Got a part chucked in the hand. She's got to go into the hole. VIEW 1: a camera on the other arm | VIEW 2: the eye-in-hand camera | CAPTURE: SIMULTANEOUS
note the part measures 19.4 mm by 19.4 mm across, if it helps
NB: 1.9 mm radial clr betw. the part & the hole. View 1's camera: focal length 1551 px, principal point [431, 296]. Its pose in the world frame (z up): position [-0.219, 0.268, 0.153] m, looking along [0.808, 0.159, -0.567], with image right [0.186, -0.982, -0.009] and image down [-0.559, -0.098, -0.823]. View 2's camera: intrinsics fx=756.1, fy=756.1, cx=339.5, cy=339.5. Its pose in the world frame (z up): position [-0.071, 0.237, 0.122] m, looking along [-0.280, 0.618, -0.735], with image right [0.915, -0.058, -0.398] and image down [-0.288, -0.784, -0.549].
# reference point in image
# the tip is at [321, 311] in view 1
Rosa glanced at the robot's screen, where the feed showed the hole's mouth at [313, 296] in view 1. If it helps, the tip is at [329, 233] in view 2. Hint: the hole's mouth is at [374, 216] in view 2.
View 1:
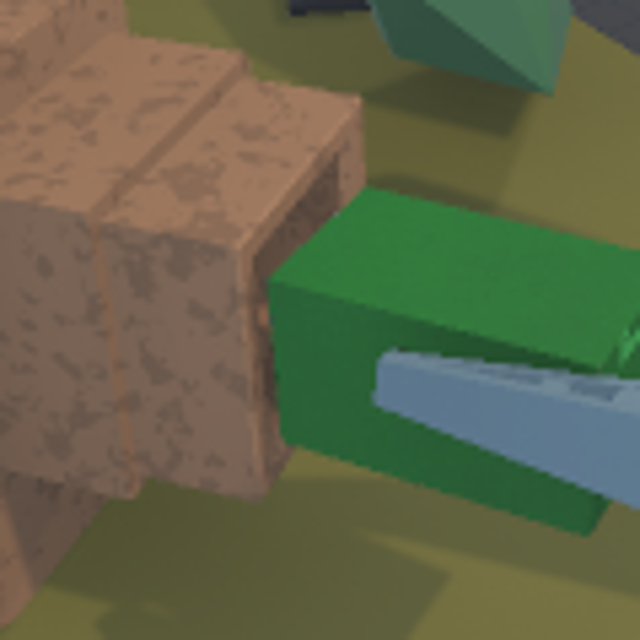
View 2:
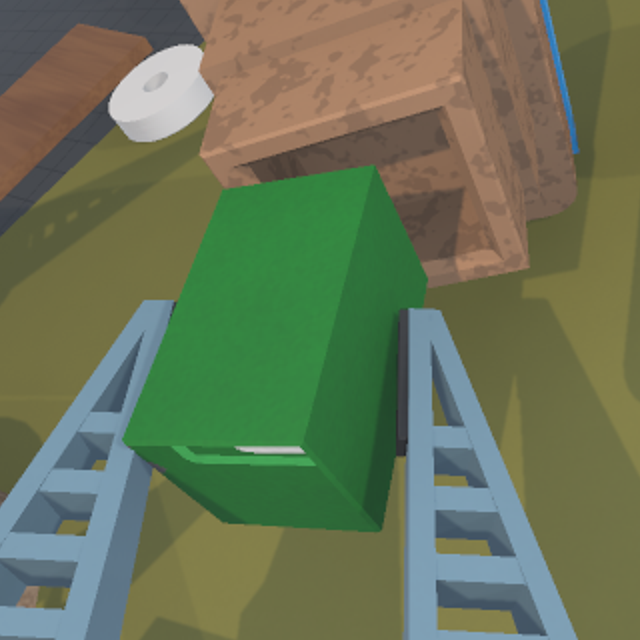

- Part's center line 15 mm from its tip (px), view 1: [452, 347]
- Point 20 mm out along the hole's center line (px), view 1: [493, 332]
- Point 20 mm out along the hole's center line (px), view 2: [363, 350]
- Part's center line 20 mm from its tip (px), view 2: [289, 371]
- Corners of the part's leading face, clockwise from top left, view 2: [228, 189], [373, 165], [424, 274], [294, 286]
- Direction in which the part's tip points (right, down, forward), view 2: [0.20, -0.82, 0.53]
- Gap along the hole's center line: 3 mm
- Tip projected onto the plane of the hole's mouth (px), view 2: [331, 215]
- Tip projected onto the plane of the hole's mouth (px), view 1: [294, 306]

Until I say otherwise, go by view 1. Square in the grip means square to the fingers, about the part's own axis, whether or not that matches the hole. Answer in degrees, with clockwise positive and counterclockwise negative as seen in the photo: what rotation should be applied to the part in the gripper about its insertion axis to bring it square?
+22°

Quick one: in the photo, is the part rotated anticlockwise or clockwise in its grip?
It's rotated anticlockwise in its grip.

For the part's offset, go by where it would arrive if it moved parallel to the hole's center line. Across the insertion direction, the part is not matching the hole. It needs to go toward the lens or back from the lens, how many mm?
Back from the lens, 5 mm.

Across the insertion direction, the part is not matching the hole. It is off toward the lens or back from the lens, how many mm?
Toward the lens, 5 mm.

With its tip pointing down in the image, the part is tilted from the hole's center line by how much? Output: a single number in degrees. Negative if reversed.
-3

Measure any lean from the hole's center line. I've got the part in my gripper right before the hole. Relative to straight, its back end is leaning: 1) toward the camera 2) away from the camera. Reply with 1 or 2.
1

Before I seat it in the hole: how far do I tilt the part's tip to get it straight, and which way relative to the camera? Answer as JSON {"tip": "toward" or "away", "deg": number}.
{"tip": "toward", "deg": 6}

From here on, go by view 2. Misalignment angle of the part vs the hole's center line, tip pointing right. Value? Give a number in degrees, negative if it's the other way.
7

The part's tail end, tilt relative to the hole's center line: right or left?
Left
